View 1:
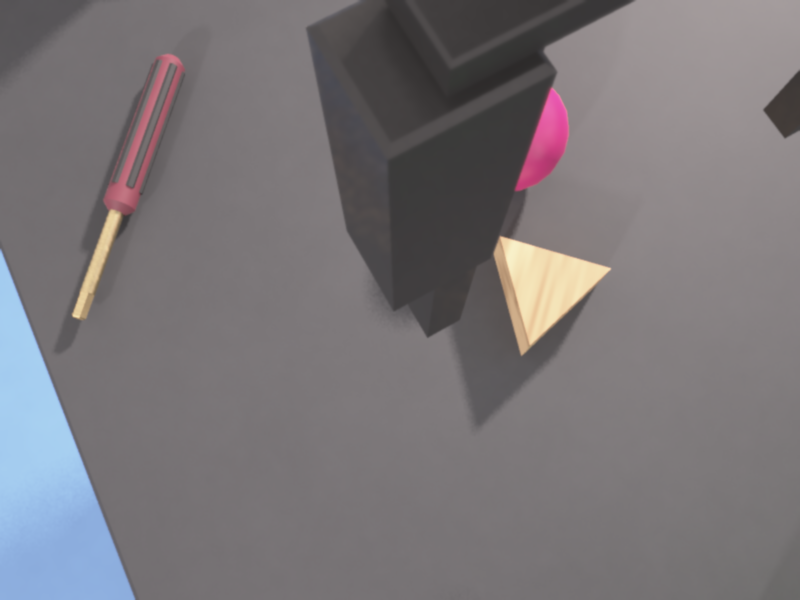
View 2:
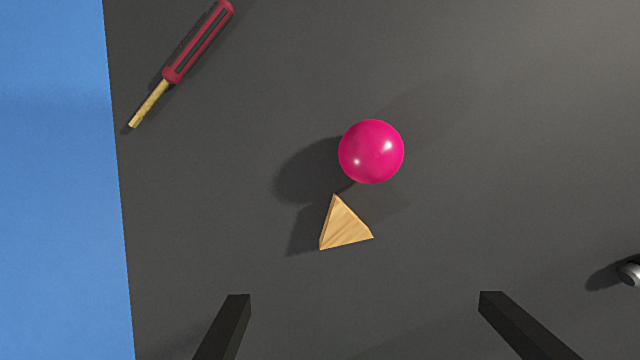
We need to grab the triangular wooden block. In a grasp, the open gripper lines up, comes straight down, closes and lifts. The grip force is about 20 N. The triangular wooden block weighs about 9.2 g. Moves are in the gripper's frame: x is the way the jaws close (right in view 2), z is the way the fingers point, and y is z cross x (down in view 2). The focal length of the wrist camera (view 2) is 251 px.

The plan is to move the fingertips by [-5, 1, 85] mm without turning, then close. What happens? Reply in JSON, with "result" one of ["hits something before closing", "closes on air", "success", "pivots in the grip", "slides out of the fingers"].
{"result": "success"}
